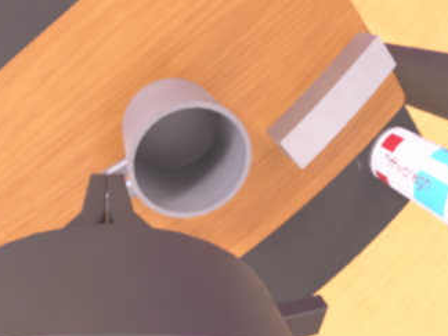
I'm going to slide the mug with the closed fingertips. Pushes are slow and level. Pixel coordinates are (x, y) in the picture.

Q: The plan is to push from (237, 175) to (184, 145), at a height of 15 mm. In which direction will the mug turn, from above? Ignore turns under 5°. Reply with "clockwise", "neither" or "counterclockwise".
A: neither
